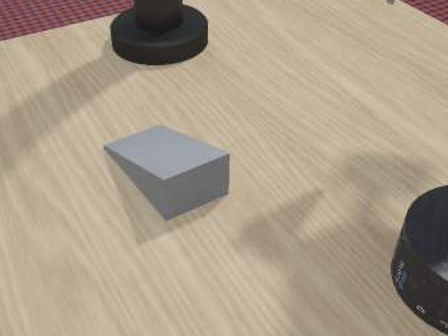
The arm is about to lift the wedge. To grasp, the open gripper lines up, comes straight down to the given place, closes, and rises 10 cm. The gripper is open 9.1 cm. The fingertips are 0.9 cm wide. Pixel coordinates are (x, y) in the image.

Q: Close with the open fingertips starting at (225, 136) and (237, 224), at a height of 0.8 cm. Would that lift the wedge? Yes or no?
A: No
